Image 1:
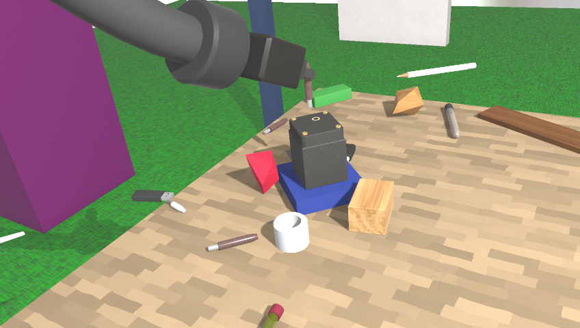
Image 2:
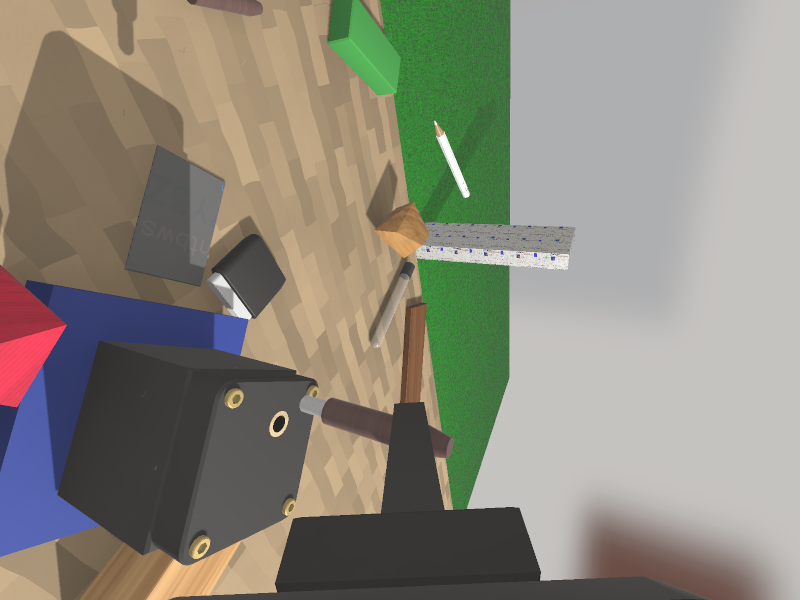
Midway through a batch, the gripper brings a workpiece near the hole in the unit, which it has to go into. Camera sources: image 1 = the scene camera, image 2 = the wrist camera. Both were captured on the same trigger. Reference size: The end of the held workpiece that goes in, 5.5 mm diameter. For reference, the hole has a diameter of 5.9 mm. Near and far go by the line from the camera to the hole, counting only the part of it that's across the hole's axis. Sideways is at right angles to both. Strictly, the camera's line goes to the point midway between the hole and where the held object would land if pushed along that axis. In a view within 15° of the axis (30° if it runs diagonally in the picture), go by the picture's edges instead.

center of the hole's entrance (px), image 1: (315, 118)
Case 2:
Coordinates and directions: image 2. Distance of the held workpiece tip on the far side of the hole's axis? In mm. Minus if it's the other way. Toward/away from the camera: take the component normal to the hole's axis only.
-5.6
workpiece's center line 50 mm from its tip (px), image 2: (442, 445)
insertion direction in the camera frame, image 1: [0.10, 0.87, 0.49]
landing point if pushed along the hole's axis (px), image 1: (310, 116)
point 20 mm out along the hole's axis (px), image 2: (324, 439)
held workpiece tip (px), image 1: (309, 107)
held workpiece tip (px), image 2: (303, 402)
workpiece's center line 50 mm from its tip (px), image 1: (306, 65)
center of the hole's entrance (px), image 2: (279, 423)
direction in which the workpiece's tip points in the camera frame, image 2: [-0.89, -0.12, 0.44]
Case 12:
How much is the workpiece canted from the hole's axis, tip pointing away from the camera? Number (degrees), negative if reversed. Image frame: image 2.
0
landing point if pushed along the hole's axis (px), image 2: (279, 395)
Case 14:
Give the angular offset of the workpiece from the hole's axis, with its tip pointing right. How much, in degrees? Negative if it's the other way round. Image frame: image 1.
0
